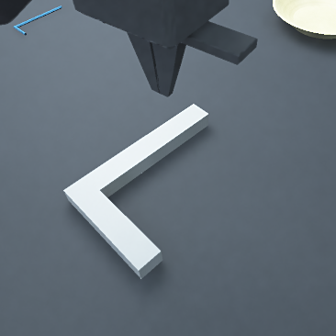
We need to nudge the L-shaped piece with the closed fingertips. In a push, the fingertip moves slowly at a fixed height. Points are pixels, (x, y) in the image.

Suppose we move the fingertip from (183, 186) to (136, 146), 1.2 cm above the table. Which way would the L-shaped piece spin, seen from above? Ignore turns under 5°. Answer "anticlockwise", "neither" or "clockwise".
anticlockwise
